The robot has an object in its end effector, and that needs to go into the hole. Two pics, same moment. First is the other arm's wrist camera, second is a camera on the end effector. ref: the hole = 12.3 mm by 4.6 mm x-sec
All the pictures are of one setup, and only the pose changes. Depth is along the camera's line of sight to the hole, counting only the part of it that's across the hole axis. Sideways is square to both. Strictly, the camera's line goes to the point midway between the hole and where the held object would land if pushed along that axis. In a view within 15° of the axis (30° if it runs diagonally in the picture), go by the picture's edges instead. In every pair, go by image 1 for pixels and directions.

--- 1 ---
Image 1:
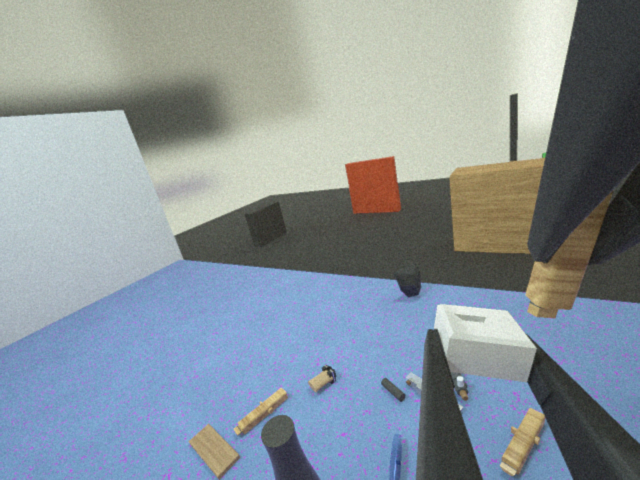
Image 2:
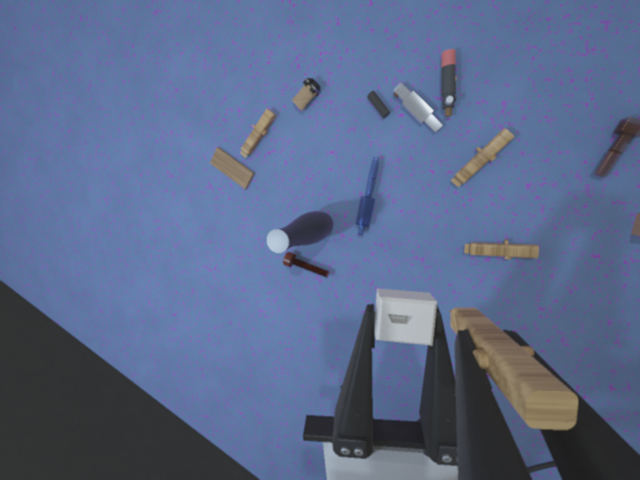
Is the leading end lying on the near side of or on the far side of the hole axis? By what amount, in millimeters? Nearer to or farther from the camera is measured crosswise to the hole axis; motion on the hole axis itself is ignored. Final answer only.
far side, 17.7 mm

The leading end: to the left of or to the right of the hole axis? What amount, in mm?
right, 22.4 mm

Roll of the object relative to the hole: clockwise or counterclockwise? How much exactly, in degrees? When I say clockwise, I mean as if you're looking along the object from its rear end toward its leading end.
counterclockwise, 5°

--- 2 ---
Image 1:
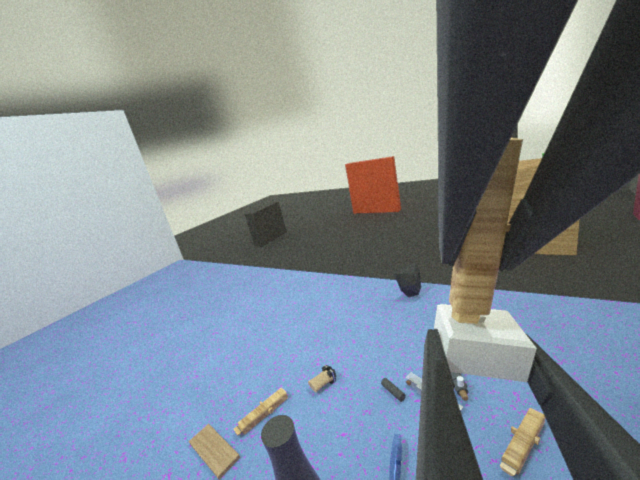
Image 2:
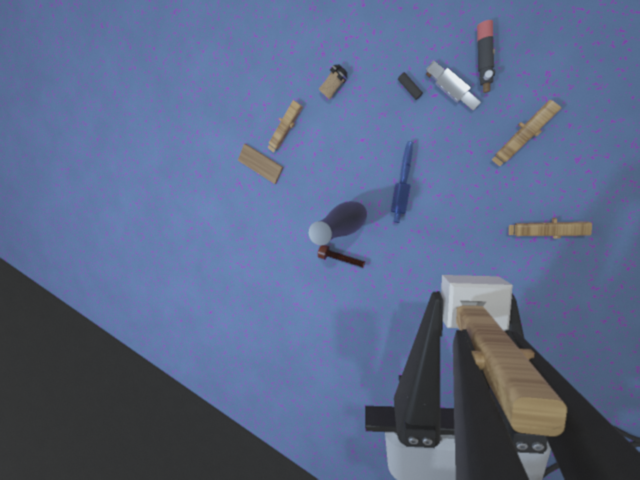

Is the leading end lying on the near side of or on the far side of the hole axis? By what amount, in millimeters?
near side, 3.5 mm

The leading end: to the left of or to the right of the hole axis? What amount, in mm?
left, 1.5 mm

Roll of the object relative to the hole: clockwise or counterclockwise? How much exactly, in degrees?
counterclockwise, 1°
